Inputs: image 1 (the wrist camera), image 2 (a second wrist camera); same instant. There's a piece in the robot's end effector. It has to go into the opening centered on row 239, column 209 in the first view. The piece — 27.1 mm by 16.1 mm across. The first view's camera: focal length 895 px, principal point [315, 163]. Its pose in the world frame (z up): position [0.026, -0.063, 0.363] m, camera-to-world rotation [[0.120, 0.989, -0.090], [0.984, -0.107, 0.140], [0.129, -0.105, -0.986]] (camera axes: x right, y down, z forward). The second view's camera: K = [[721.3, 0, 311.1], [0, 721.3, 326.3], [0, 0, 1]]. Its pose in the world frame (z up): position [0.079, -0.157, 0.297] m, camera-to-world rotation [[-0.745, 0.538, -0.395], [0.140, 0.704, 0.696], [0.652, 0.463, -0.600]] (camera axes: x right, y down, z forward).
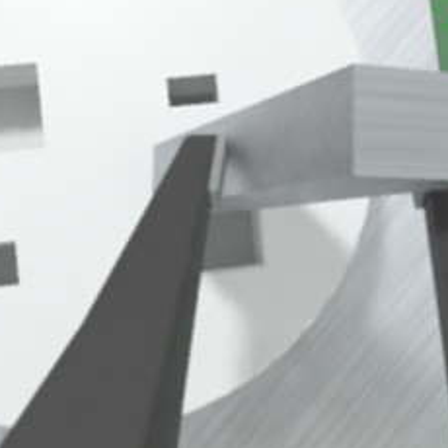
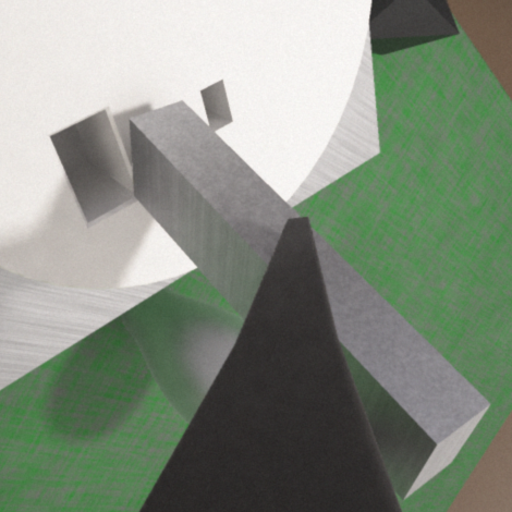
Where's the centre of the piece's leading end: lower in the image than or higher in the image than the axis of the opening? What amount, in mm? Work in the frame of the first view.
16.0 mm higher

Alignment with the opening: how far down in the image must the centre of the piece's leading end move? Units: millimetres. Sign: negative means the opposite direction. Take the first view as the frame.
+16.0
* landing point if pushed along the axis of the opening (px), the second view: [147, 143]

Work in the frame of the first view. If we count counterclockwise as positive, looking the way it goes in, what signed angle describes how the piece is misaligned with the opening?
-7°

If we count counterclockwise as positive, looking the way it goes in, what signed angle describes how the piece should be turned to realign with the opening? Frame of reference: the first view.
7°
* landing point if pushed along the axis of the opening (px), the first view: [203, 180]
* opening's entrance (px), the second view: [97, 169]

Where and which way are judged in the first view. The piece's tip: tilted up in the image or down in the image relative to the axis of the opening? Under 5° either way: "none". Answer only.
none
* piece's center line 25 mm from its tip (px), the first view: [235, 170]
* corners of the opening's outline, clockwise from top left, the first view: [153, 214], [256, 203], [263, 264], [160, 277]
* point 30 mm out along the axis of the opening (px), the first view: [210, 237]
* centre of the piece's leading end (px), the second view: [157, 149]
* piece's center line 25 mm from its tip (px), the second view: [209, 204]
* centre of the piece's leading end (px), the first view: [203, 178]

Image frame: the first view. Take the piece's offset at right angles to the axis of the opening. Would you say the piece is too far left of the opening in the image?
Yes

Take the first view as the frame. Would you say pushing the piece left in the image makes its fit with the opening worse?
Yes

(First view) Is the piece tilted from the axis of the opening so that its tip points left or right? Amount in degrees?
17° left

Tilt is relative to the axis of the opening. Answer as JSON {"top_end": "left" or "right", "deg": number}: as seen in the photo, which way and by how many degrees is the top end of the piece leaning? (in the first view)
{"top_end": "right", "deg": 17}
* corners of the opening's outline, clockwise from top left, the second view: [51, 137], [106, 110], [139, 196], [89, 224]

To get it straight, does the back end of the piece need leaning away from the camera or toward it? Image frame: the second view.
Toward the camera

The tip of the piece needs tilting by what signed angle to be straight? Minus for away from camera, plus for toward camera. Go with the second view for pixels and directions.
-13°
